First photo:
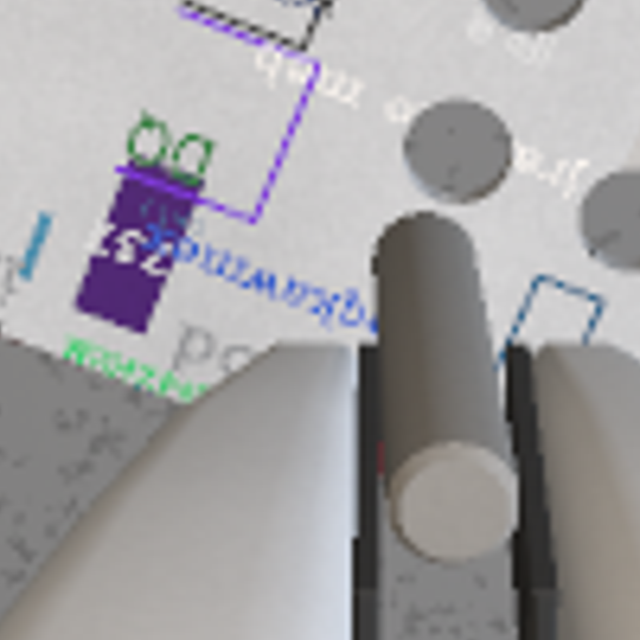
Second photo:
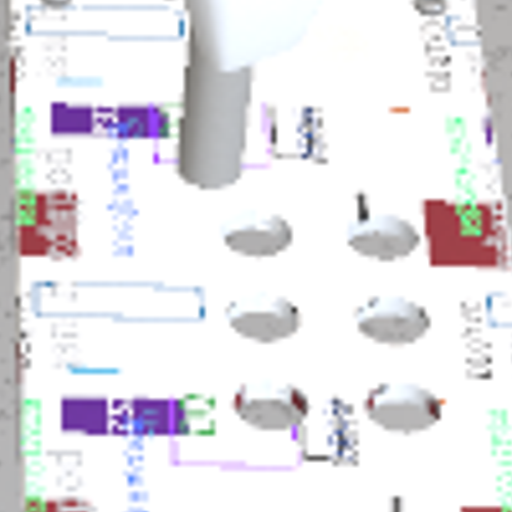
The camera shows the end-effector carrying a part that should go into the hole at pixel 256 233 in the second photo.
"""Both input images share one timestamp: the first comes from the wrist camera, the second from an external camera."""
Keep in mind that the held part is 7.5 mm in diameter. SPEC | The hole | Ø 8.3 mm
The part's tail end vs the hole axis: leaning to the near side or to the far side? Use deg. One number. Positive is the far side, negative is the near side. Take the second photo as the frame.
-1.6
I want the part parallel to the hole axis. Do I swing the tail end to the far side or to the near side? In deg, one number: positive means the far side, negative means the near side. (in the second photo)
1.6
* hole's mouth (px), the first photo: [457, 152]
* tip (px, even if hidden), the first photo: [423, 257]
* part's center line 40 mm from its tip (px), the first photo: [453, 503]
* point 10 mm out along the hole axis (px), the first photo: [461, 193]
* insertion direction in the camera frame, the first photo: [0.01, -0.31, 0.95]
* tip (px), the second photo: [208, 171]
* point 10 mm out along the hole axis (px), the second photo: [262, 165]
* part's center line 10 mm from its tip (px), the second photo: [215, 104]
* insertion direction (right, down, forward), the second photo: [-0.05, 0.82, 0.57]
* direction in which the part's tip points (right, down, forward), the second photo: [-0.06, 0.80, 0.59]
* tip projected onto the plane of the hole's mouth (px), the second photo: [203, 229]
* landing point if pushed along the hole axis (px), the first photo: [422, 219]
